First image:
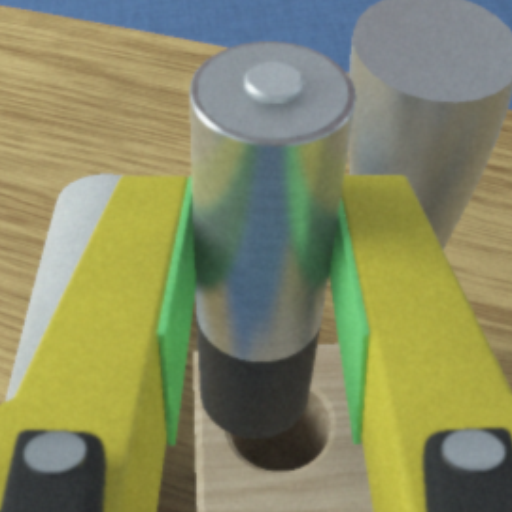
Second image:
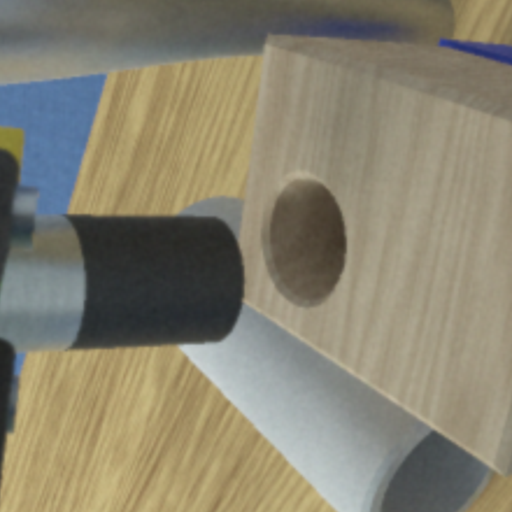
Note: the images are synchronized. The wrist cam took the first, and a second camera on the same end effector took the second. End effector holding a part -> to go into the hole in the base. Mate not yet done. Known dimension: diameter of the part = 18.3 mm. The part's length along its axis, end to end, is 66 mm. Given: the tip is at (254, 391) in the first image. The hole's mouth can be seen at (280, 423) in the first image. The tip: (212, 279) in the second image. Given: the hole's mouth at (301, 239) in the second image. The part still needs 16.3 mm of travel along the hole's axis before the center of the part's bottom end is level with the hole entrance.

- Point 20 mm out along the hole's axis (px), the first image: (281, 374)
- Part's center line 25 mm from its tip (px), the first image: (259, 304)
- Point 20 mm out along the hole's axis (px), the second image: (191, 248)
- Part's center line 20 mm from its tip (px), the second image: (85, 282)
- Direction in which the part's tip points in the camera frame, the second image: [0.91, -0.02, 0.41]
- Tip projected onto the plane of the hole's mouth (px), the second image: (301, 270)
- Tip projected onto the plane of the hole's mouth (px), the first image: (255, 429)

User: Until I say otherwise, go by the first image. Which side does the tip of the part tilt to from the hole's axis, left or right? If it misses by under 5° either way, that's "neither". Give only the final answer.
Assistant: neither

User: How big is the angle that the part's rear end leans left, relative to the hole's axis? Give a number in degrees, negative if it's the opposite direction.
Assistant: -2

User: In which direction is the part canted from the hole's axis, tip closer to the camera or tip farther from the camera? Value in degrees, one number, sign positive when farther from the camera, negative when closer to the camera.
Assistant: -4

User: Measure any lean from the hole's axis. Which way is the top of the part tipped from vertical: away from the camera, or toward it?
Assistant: away

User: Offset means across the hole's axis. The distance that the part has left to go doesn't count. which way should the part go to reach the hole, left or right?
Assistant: right

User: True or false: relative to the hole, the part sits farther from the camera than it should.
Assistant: False

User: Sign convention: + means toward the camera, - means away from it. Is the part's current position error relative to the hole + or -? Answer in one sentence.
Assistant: The error is +.

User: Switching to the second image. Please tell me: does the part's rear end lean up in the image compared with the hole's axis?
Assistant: Yes

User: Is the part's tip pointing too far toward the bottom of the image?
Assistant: Yes
